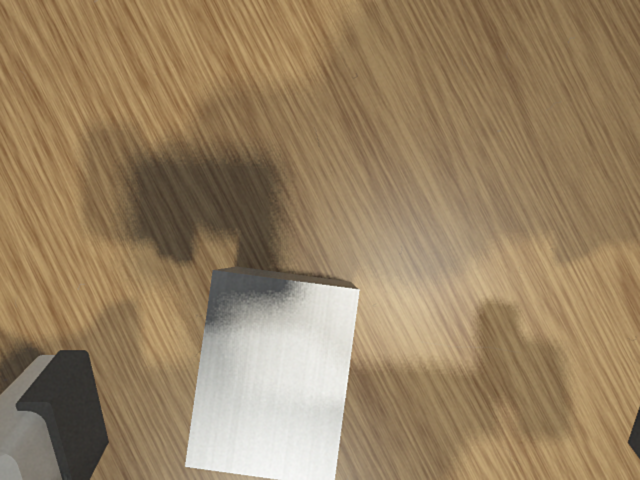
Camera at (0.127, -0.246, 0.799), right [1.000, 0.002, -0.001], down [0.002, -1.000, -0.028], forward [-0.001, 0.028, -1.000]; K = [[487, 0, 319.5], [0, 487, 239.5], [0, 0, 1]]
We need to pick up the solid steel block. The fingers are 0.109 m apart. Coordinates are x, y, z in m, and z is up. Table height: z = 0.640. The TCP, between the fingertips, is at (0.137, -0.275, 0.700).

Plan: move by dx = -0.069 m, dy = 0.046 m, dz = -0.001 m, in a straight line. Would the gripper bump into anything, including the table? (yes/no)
no
